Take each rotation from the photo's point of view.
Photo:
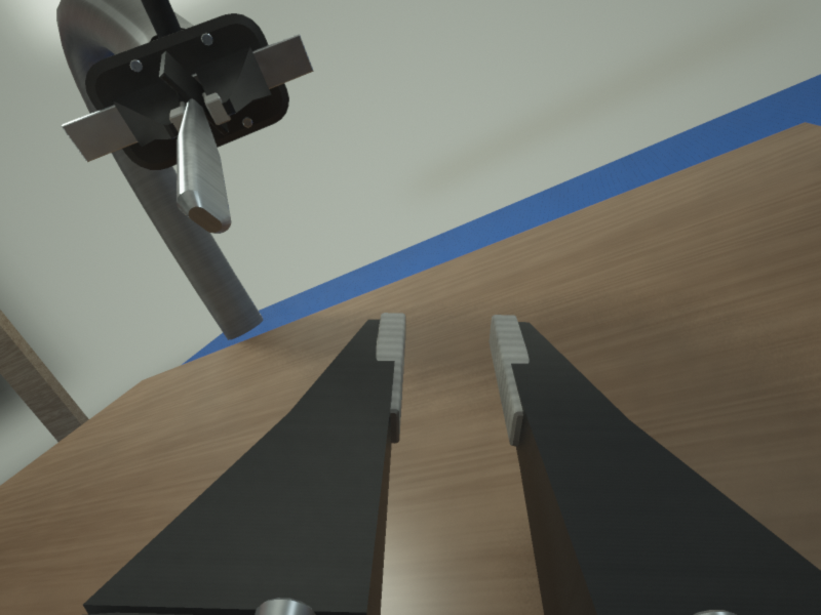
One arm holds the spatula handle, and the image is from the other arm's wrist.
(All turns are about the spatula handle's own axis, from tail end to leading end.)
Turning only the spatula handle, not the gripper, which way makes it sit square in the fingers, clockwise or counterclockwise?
Clockwise
